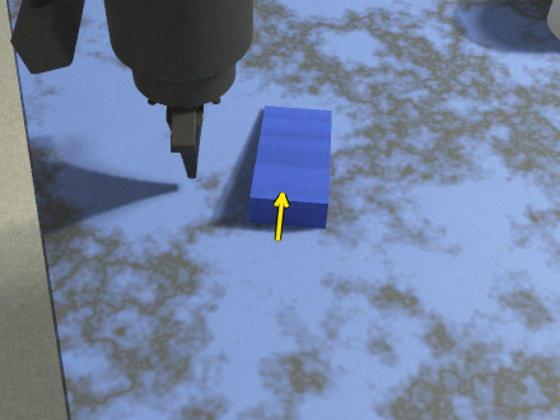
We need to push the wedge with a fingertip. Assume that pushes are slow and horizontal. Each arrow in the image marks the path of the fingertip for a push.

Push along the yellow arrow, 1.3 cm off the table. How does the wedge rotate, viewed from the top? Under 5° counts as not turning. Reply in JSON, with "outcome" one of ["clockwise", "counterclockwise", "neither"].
{"outcome": "neither"}
